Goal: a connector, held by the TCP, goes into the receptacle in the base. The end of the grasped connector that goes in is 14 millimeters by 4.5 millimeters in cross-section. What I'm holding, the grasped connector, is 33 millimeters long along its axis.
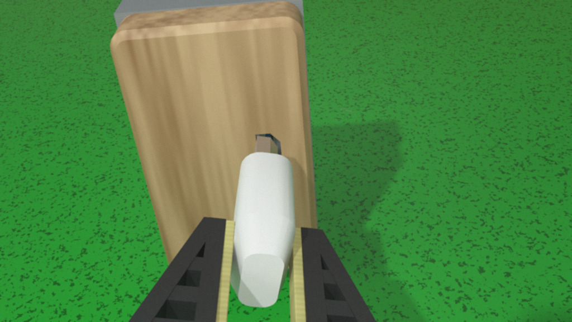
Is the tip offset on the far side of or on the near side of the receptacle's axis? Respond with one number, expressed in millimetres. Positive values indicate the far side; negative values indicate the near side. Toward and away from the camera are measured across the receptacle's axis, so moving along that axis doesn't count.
-4
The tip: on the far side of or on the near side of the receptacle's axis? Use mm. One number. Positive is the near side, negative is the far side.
+4
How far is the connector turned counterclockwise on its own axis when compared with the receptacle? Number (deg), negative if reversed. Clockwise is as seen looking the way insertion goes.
-14
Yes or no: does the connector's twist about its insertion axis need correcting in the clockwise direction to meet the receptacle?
No
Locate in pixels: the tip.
(263, 164)
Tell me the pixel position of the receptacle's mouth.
(270, 161)
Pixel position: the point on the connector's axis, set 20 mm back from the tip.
(262, 227)
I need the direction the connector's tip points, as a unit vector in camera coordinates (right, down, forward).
[-0.02, -0.56, 0.83]
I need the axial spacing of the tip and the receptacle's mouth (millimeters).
8
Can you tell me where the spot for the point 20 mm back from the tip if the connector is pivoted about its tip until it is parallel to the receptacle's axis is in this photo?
(262, 227)
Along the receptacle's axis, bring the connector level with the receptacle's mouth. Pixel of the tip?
(264, 144)
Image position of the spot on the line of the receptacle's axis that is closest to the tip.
(270, 181)
